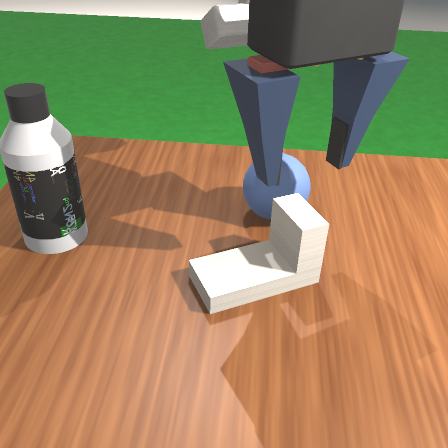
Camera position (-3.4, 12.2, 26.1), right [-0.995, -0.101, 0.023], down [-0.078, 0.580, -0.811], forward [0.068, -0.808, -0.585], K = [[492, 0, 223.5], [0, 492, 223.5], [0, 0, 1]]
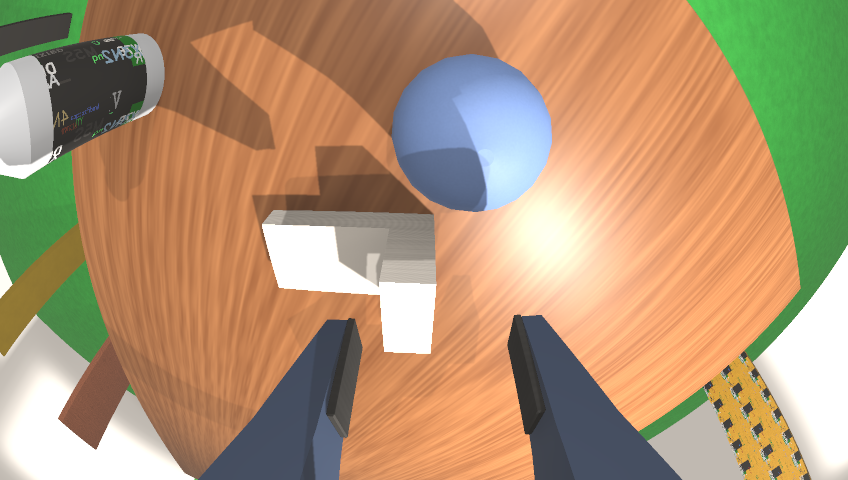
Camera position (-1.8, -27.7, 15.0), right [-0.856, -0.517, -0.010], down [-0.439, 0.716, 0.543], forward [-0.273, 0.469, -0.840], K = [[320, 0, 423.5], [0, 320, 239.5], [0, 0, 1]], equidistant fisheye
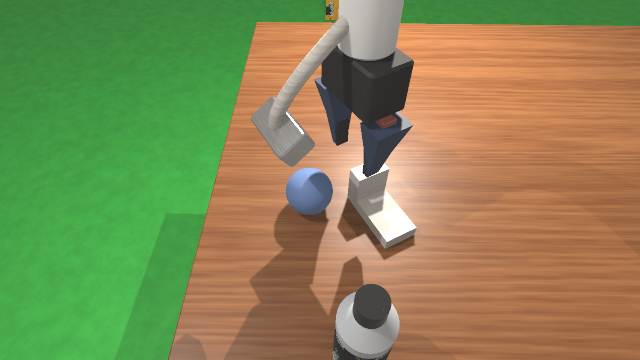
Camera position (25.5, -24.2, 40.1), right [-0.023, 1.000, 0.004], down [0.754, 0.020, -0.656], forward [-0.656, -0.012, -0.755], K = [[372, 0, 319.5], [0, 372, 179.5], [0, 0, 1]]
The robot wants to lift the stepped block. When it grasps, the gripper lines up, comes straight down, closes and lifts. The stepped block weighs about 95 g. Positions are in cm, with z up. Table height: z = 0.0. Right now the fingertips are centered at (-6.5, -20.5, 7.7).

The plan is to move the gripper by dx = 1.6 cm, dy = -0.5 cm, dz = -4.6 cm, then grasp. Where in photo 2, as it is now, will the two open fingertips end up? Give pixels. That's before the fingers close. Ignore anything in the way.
(347, 233) and (468, 230)

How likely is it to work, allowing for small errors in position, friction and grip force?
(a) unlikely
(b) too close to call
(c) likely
b
